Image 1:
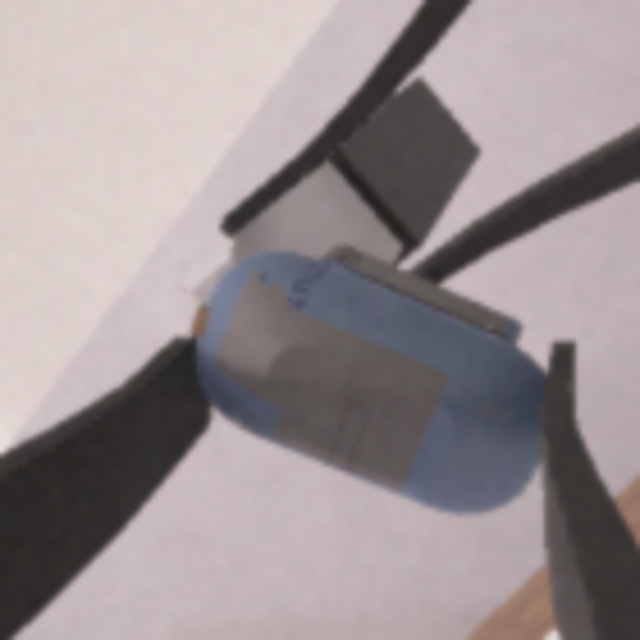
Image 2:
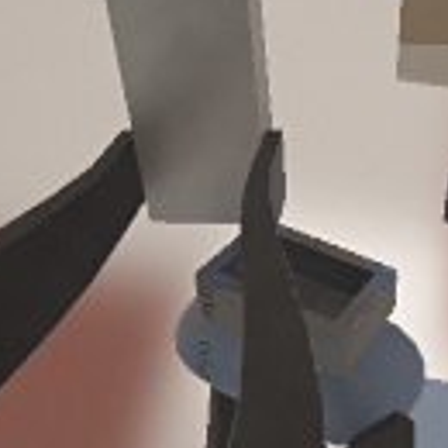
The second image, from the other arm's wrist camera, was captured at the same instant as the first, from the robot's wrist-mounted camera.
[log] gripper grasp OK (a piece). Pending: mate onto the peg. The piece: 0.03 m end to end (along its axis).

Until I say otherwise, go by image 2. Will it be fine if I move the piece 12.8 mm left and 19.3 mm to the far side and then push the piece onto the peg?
No. Swing the piece's tail end 3 degrees right, pivoting on its leading end. Roll it 28 degrees clockwise, as seen from its tail end. Then make that move, and push it straight on.

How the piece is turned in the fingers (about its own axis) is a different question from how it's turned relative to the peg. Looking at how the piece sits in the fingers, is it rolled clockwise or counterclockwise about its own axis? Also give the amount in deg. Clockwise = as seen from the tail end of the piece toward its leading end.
24 degrees clockwise

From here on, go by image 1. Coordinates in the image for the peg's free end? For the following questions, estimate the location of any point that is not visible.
[253, 319]

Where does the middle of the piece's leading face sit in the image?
[408, 341]

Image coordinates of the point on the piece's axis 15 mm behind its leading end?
[385, 375]

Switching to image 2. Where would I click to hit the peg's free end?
[217, 209]

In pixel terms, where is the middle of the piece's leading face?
[297, 272]

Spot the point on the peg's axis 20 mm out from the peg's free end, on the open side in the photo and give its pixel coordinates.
[228, 290]

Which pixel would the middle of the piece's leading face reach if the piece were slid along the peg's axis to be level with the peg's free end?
[296, 267]

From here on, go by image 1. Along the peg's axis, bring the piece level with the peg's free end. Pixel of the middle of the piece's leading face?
[409, 339]

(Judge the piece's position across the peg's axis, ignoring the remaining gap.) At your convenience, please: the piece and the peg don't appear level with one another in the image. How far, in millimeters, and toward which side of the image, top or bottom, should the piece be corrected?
Toward the top, 3.0 mm

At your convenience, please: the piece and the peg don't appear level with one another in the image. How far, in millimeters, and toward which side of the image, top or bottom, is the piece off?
Toward the bottom, 3.0 mm
